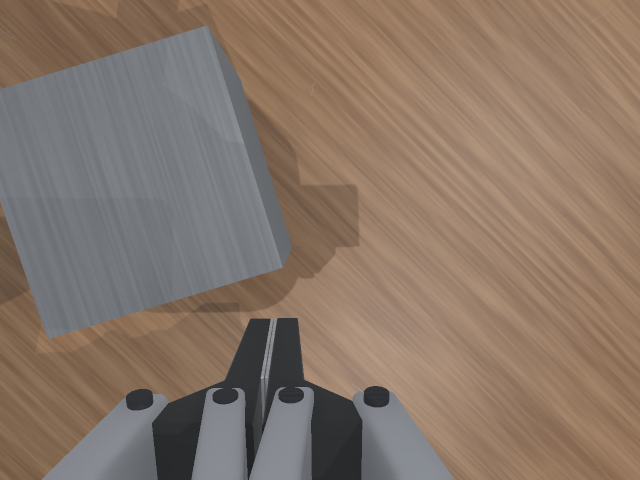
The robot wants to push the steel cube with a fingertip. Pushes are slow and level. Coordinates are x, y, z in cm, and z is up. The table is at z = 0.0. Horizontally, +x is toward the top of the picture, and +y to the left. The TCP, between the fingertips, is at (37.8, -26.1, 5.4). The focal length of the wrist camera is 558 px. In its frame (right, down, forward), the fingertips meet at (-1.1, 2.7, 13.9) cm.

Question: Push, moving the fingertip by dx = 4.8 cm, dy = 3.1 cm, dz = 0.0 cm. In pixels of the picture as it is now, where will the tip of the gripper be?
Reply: (146, 153)

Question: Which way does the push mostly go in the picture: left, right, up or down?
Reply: up

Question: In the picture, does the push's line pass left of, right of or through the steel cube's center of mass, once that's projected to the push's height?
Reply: Right of it

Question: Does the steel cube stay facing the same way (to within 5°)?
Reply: No

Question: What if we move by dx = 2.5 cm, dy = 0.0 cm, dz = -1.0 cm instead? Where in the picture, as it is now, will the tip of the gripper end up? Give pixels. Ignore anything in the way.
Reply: (276, 241)
